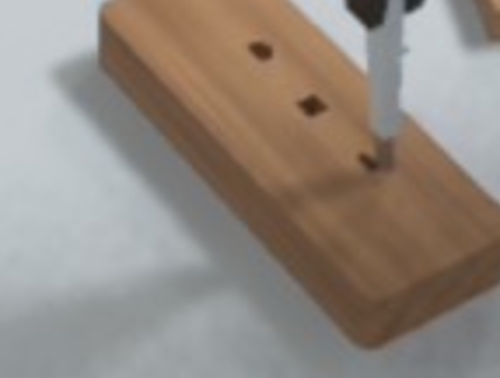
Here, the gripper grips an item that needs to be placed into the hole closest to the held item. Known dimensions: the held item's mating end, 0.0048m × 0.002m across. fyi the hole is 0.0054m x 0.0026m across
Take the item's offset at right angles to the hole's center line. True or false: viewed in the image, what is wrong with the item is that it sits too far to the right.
True
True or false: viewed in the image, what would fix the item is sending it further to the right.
False
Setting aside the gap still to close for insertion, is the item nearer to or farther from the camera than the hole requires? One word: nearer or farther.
nearer
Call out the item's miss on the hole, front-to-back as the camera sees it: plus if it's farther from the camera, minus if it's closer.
-2.1 mm
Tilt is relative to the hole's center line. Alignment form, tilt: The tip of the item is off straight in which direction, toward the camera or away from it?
The tip is off straight by 4° toward the camera.
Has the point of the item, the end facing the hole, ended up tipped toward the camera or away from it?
Toward the camera
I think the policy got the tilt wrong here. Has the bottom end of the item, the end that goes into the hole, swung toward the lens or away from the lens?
toward
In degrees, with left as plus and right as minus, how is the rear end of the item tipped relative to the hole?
+6°
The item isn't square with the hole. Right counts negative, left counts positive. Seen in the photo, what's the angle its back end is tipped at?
6°
